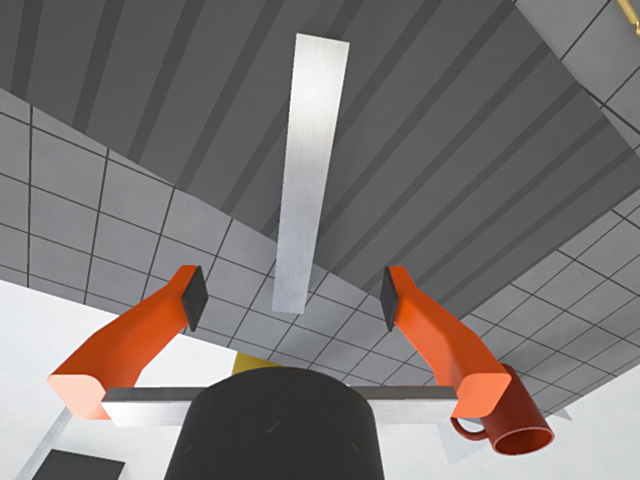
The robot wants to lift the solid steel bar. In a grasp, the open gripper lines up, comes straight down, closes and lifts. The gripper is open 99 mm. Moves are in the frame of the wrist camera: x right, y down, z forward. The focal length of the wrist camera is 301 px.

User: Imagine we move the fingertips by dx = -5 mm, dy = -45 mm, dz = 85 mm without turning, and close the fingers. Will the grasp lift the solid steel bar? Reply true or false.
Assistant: false

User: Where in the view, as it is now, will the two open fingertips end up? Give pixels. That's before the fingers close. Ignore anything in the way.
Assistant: [238, 214] and [355, 215]

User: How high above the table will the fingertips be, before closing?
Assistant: 30 mm

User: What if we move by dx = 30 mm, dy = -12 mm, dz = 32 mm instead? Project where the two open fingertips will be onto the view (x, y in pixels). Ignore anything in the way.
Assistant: [268, 257] and [416, 258]

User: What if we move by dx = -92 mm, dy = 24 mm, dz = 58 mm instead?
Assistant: [111, 302] and [244, 303]

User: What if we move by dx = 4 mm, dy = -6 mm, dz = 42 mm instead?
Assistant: [234, 265] and [375, 266]

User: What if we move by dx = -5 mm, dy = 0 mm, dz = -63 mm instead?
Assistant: [123, 306] and [404, 307]

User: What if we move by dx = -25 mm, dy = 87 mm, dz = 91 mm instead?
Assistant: [217, 368] and [332, 368]

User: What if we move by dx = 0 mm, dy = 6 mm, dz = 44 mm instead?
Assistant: [229, 282] and [369, 283]

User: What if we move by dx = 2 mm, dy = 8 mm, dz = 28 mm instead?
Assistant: [225, 289] and [376, 289]
